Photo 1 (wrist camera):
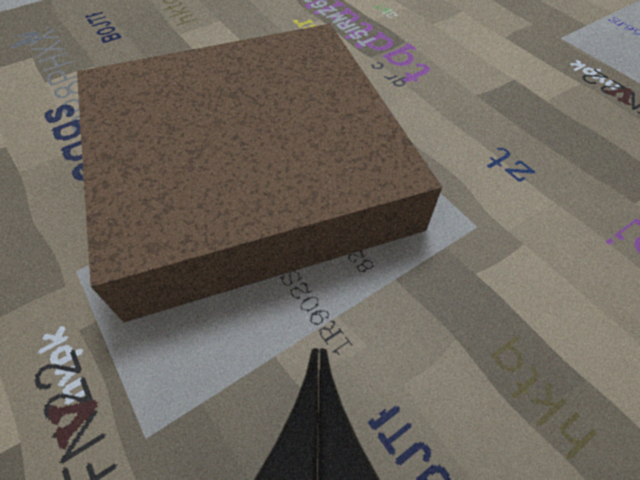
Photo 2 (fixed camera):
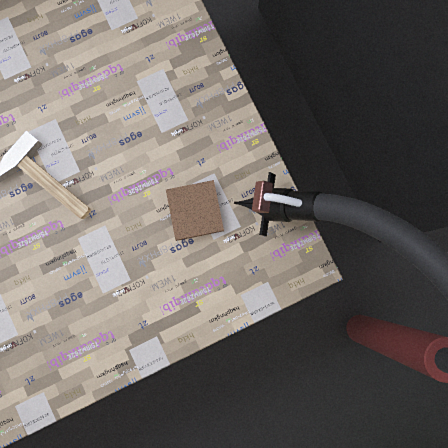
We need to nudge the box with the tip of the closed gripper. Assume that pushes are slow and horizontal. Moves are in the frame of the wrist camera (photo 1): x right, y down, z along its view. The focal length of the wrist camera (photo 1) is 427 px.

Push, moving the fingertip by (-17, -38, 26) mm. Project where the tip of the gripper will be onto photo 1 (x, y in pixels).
(269, 223)

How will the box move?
It slides along with almost no turn.
